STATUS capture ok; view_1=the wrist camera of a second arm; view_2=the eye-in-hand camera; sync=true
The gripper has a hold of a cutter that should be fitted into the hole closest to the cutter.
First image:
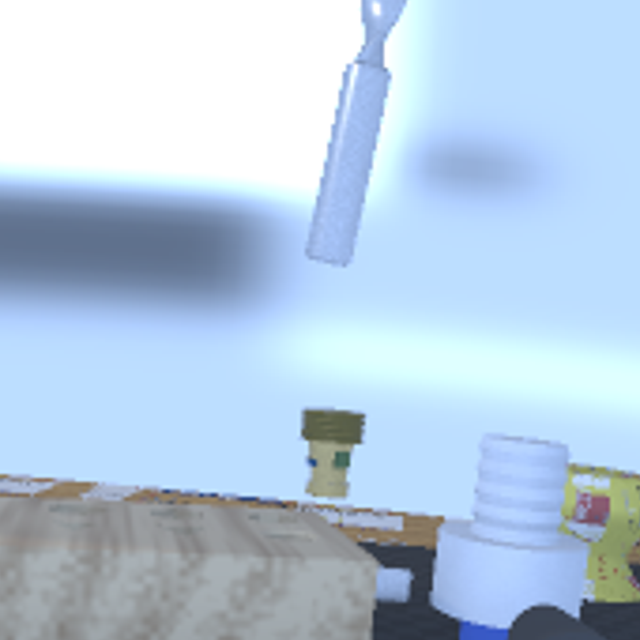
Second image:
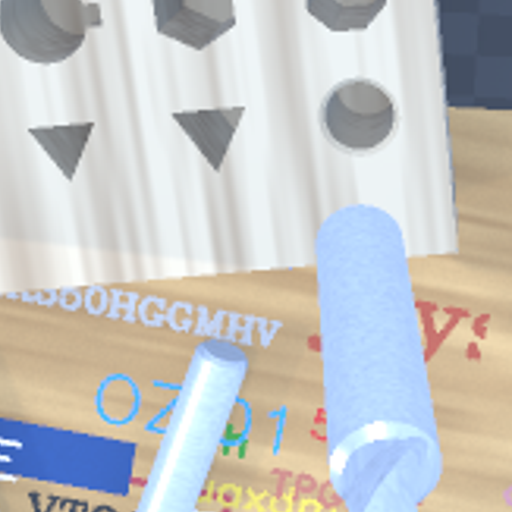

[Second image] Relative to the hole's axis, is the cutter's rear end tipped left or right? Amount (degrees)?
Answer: Right, 6°
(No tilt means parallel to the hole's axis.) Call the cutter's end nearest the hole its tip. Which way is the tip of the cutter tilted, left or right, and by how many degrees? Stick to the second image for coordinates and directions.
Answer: Left, 6 degrees
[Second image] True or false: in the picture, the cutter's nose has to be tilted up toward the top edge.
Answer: False
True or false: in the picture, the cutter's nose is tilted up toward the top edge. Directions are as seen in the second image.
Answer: True
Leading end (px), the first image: [327, 262]
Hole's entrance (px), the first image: [289, 534]
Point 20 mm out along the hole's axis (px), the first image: [296, 456]
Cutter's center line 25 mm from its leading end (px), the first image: [348, 164]
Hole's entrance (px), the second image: [359, 117]
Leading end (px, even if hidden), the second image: [359, 239]
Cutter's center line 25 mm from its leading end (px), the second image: [370, 339]
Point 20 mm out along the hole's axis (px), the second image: [352, 145]
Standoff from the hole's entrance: 69 mm
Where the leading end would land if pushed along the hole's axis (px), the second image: [379, 117]
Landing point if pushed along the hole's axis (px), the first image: [304, 535]
